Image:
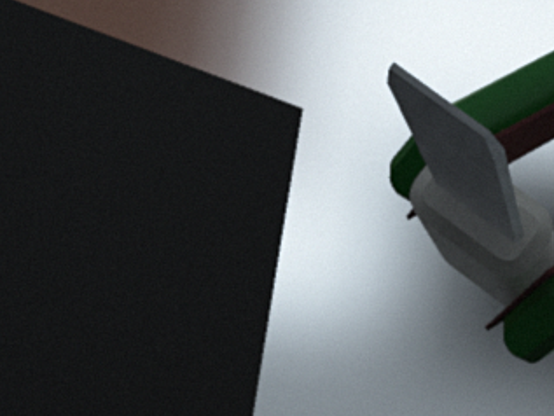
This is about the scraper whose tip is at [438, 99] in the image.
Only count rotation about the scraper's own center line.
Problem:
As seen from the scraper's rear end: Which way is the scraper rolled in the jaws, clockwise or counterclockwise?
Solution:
Clockwise

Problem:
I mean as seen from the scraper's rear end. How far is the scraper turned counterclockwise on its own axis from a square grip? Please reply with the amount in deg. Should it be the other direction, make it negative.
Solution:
-17

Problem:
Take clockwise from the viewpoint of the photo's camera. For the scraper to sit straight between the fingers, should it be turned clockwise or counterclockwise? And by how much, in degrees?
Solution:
17° clockwise
